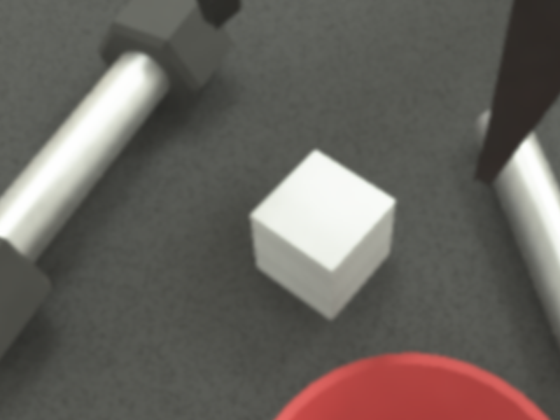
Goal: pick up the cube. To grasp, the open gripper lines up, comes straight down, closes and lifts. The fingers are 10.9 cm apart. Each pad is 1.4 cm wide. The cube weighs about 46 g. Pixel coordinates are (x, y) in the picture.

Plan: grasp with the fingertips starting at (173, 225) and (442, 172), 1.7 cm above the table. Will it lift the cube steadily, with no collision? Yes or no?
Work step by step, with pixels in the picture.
Way in: clear.
The fingers overlap it by 2.1 cm from their tips.
They meet a corner or a slope.
That's too steep for friction to hold.
Answer: No
